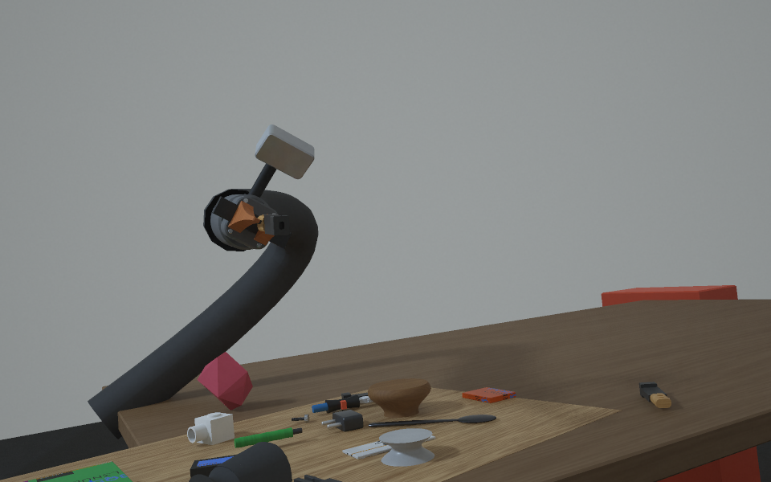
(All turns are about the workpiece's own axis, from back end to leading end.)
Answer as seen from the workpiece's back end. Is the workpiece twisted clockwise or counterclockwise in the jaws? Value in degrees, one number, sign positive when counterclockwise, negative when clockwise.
-30

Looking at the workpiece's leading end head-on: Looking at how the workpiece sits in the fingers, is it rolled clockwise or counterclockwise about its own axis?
counterclockwise

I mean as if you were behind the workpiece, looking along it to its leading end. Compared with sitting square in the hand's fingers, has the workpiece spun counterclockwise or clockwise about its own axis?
clockwise
